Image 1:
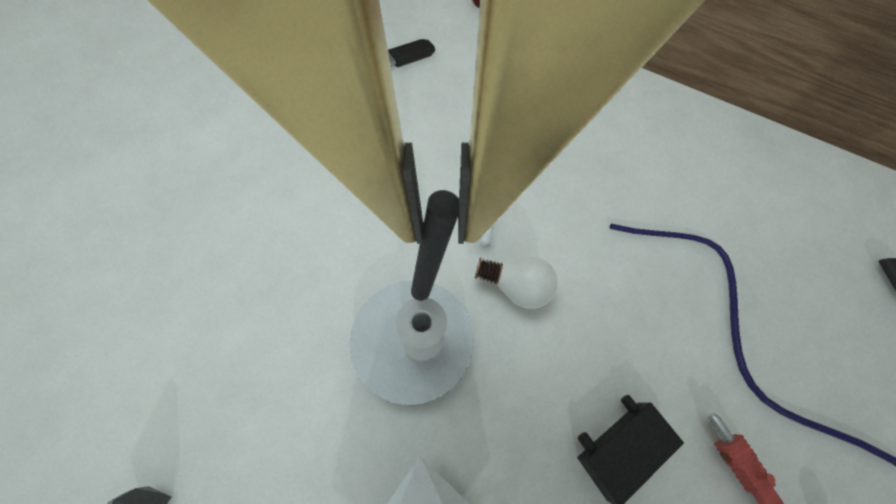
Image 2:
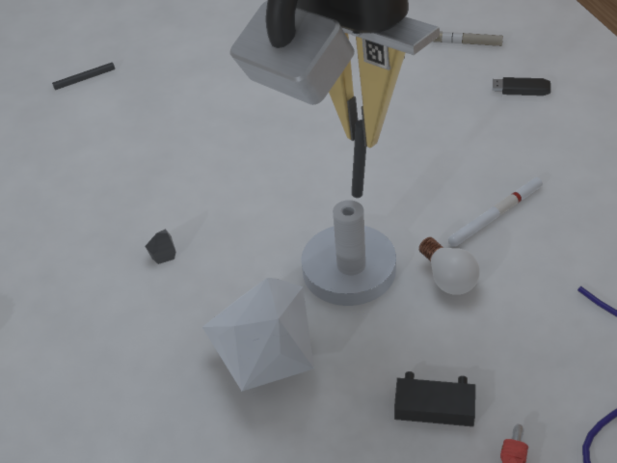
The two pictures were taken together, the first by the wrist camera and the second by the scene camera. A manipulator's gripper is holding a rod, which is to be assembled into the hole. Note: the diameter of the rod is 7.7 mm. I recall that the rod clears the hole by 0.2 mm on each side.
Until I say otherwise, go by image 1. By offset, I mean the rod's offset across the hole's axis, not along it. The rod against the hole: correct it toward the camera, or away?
toward the camera
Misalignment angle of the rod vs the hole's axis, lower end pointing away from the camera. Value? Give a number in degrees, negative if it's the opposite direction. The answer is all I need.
1
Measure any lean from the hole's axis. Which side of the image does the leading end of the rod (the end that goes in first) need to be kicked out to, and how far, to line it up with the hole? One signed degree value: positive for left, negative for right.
-6°
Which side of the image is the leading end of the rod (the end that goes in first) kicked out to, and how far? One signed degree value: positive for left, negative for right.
6°
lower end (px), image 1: (420, 291)
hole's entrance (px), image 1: (421, 321)
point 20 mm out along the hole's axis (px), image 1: (420, 307)
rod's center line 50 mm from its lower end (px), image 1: (438, 227)
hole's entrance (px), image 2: (348, 210)
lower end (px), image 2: (357, 193)
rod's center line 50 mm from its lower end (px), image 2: (361, 136)
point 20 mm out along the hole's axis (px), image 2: (346, 187)
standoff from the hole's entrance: 7 mm
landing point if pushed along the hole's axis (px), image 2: (357, 201)
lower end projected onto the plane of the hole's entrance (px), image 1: (420, 297)
